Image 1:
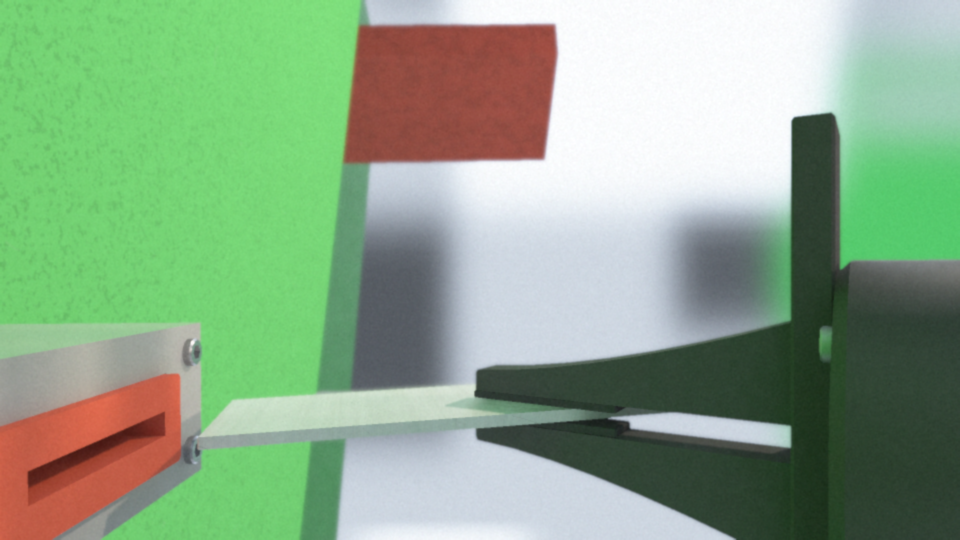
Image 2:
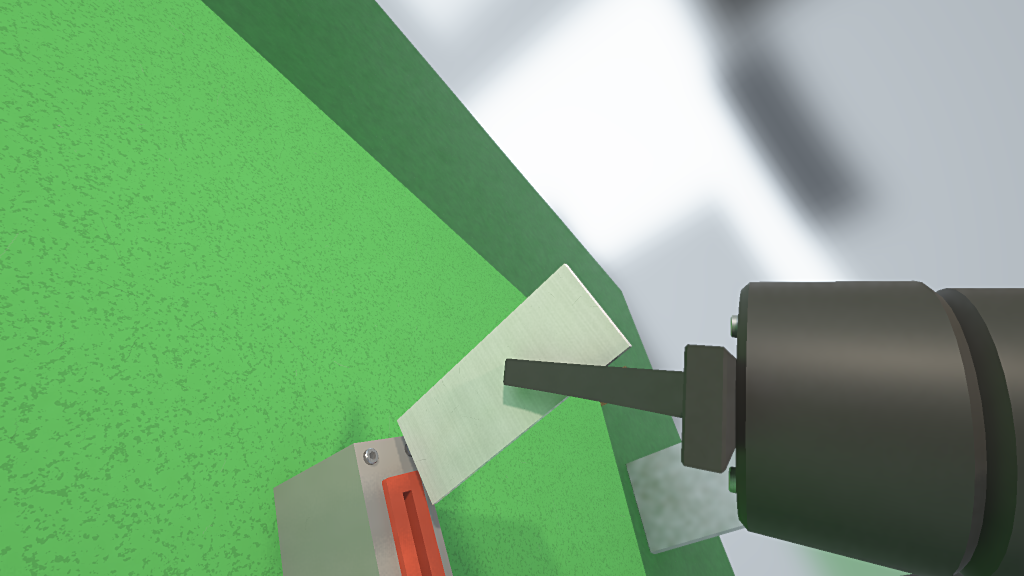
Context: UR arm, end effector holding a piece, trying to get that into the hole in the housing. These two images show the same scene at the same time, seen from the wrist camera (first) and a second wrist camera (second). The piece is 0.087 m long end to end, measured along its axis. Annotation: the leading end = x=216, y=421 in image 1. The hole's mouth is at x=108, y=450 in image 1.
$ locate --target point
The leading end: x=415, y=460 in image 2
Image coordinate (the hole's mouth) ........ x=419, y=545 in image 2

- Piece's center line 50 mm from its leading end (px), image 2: x=510, y=377
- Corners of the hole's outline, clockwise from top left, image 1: x=27, y=471, x=165, y=411, x=165, y=435, x=27, y=506
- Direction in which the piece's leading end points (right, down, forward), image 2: [-0.69, 0.66, 0.30]
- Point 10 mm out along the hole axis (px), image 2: x=441, y=537
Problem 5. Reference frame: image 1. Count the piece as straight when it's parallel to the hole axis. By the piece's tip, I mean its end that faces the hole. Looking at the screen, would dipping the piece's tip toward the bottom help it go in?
No
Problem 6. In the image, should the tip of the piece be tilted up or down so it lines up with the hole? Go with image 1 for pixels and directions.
up
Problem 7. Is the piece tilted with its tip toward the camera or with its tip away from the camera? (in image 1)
It's tilted 11° with its tip toward the camera.
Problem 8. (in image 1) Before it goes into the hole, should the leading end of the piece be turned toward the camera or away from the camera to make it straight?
away
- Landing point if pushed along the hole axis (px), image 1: x=187, y=422
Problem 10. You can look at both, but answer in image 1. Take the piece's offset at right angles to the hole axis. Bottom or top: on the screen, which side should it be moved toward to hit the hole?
bottom
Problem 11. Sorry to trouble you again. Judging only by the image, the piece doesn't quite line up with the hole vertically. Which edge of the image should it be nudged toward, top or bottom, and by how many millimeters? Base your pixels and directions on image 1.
Bottom, 4.6 mm
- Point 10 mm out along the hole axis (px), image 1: x=174, y=450
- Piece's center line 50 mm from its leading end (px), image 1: x=473, y=403
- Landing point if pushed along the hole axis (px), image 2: x=404, y=465
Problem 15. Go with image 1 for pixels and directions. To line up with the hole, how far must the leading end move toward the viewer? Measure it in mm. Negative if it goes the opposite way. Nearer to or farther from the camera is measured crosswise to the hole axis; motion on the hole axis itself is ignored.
25.8
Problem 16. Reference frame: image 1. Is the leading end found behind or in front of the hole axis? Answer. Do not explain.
Behind
